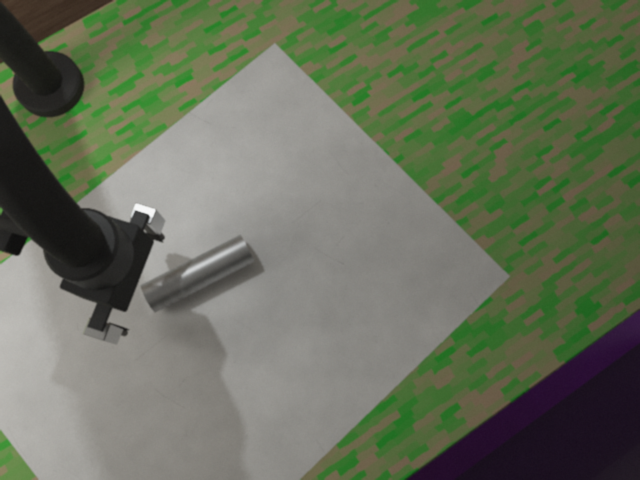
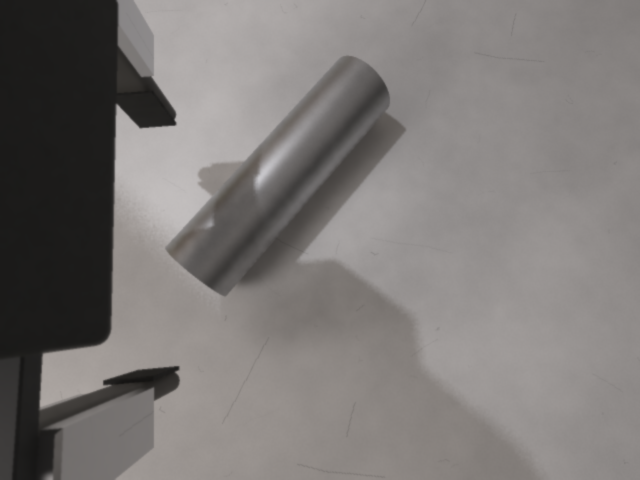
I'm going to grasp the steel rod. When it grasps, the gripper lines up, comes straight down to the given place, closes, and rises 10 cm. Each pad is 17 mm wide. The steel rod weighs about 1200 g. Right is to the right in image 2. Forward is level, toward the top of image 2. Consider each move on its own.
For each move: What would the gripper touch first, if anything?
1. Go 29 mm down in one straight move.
Nothing
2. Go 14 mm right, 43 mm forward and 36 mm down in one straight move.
The steel rod
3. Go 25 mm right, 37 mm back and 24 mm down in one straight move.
The steel rod
